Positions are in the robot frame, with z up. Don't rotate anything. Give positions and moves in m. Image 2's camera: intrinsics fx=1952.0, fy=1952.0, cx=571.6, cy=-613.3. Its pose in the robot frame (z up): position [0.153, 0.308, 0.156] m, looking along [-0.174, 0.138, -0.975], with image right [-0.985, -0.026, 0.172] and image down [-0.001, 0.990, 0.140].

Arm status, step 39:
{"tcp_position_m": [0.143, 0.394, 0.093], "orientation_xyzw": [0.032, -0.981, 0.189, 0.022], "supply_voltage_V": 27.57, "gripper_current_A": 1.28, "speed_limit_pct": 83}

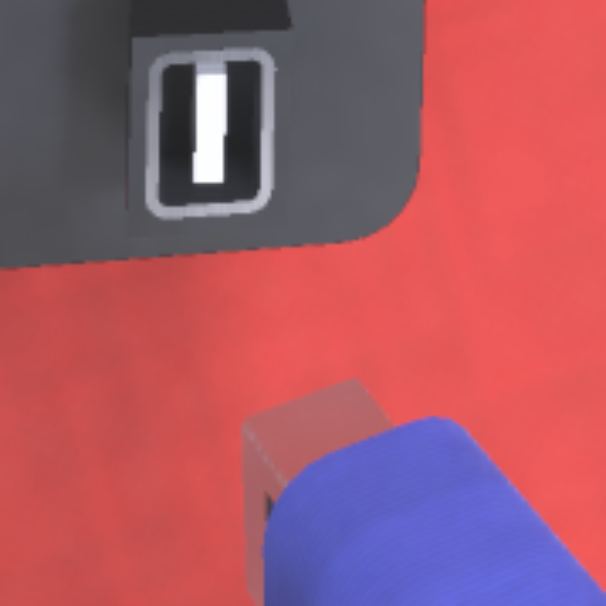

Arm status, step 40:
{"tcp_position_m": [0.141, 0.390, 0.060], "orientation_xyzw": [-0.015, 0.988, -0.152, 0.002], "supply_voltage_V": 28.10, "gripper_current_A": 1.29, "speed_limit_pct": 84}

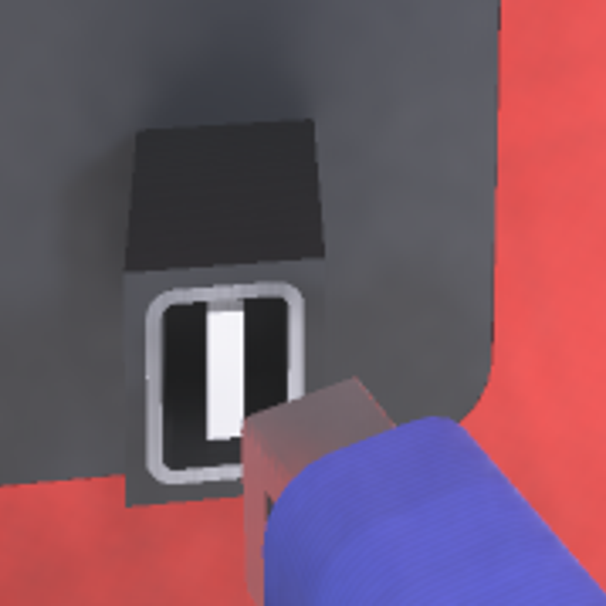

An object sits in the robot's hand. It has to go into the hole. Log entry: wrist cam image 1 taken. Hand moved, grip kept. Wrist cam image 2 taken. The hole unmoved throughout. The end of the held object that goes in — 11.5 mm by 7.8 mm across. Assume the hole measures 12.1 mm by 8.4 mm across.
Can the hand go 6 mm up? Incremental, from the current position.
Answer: [0.000, 0.000, 0.006]

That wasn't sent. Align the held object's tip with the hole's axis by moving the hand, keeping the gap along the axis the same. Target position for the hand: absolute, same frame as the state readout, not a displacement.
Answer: [0.146, 0.392, 0.060]

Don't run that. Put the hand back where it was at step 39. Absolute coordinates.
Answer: [0.143, 0.394, 0.093]
